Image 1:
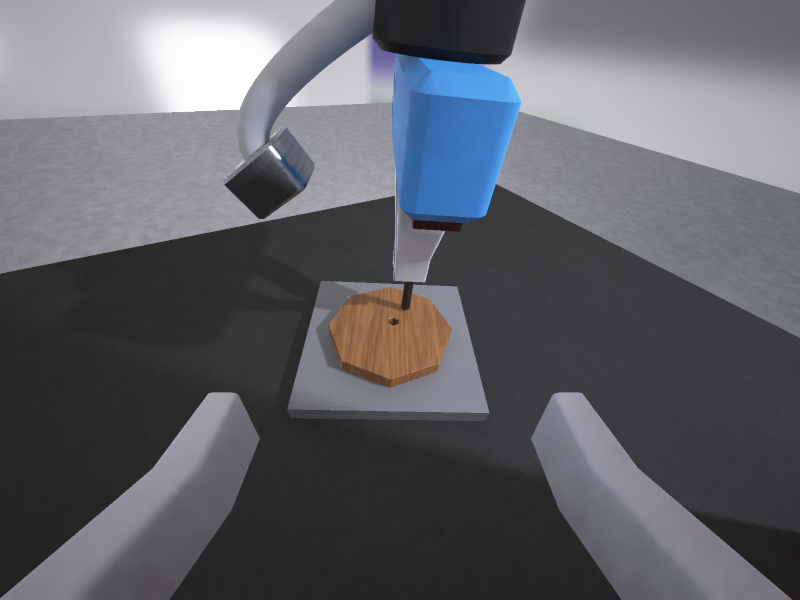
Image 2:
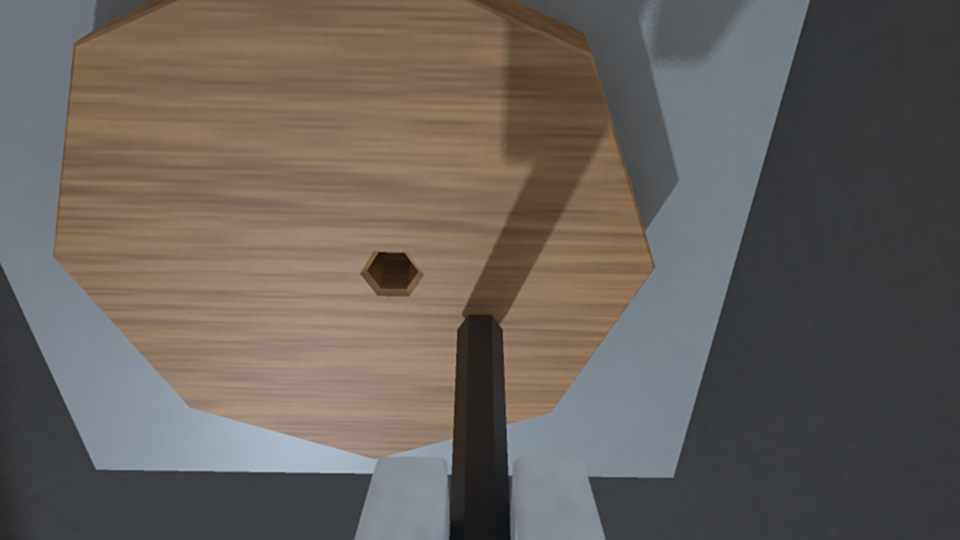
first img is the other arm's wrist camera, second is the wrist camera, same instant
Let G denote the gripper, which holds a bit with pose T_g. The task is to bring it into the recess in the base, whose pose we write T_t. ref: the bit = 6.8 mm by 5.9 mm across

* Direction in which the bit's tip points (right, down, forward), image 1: [-0.09, 0.71, 0.69]

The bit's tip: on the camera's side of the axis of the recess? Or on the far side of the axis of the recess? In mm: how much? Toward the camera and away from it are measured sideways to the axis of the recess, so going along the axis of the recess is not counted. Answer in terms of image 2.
Far side, 8 mm

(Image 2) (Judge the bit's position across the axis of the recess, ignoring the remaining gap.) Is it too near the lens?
No
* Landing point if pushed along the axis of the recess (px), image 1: (405, 308)
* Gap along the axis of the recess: 1 mm
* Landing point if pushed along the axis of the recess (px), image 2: (480, 322)
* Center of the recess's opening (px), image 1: (393, 320)
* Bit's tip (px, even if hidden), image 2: (480, 327)
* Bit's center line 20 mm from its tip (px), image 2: (480, 433)

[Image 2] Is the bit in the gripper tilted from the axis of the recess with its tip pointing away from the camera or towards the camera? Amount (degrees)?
Towards, 1.4°

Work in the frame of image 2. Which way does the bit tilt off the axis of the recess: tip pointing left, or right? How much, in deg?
Left, 0.2°
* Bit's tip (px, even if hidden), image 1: (405, 307)

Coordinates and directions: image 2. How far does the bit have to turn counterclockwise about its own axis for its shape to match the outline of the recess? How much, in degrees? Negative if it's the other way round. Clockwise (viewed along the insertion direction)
-1.2
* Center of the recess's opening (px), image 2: (392, 274)
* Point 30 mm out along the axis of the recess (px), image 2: (362, 437)
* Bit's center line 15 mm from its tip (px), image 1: (407, 292)

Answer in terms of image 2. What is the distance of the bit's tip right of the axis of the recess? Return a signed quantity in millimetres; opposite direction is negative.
13

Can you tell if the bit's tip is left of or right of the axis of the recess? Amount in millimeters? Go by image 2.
Right, 13 mm
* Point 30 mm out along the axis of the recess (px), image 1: (396, 287)

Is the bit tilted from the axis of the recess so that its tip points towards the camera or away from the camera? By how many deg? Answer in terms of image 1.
Towards, 0.2°

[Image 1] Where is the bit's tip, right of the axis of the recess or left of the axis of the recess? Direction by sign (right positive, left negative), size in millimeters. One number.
7

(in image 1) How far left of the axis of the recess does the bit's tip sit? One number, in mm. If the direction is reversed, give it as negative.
-7
